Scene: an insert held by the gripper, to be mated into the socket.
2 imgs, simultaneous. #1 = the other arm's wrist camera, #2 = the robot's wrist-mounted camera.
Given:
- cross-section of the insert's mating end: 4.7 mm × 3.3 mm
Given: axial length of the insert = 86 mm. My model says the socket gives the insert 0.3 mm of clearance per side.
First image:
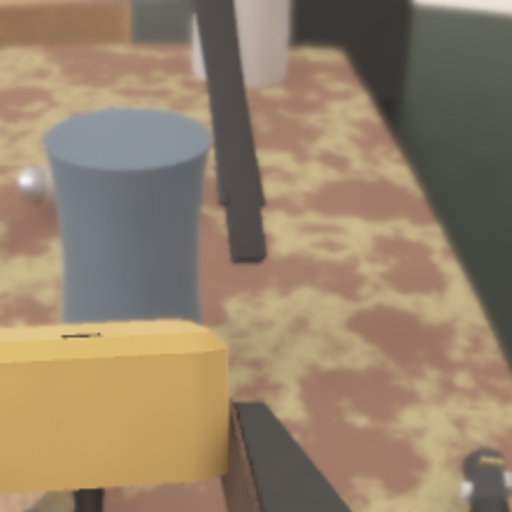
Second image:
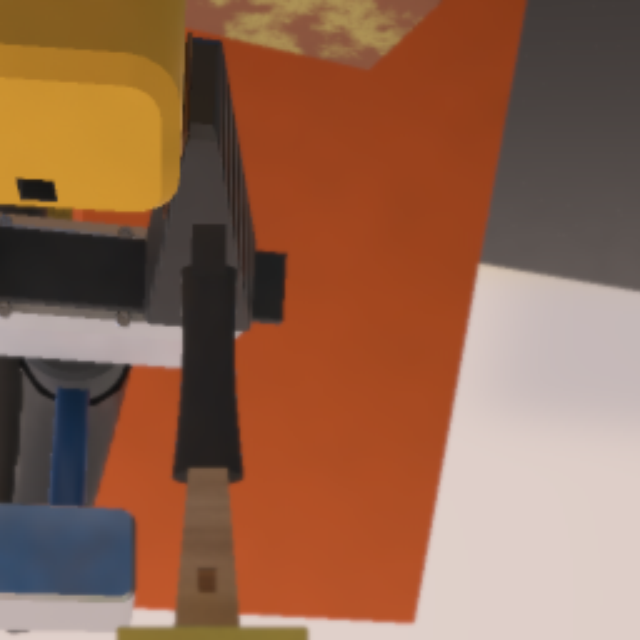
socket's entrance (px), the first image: [82, 335]
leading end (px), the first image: [249, 260]
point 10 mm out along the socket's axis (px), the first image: [78, 263]
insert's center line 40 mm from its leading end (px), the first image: [218, 32]
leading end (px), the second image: [209, 234]
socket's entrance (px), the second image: [37, 190]
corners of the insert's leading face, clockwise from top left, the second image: [192, 223], [225, 223], [225, 245], [192, 245]
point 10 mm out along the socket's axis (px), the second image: [30, 247]
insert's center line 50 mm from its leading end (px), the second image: [207, 496]
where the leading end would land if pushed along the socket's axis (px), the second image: [211, 178]
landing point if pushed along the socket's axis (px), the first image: [250, 325]

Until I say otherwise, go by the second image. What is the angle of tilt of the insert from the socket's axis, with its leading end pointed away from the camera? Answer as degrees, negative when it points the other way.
20.2

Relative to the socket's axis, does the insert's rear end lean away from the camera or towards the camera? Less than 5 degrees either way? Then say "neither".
towards

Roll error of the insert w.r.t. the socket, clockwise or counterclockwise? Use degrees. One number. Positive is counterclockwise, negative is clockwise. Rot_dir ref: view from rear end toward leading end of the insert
3.2

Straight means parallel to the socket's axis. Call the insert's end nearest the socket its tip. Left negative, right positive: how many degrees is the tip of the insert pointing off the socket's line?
1.6°

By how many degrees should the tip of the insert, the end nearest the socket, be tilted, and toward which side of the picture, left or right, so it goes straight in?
1.6° to the left

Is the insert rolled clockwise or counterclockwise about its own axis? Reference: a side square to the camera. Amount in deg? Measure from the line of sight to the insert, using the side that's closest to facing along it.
counterclockwise, 0.4 degrees

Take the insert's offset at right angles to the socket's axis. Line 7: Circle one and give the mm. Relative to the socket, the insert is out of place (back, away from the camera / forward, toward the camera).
Forward, toward the camera, 7 mm

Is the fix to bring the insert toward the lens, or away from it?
Away from the lens, 7 mm.

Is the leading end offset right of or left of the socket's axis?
right

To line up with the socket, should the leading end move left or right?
left
